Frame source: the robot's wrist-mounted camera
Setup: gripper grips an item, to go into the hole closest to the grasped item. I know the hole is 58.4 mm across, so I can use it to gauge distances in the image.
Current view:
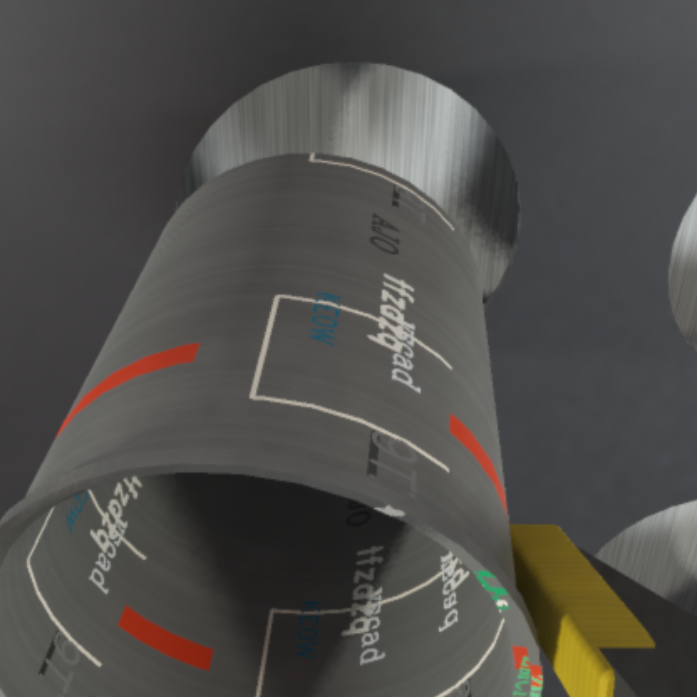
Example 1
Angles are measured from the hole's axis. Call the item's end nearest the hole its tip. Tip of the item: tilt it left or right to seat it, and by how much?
Left by 6°
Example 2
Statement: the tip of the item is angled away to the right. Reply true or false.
true
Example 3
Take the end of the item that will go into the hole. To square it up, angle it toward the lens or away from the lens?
Away from the lens
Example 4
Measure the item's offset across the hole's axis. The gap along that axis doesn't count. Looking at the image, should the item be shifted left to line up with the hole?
No
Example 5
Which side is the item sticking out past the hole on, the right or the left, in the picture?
left
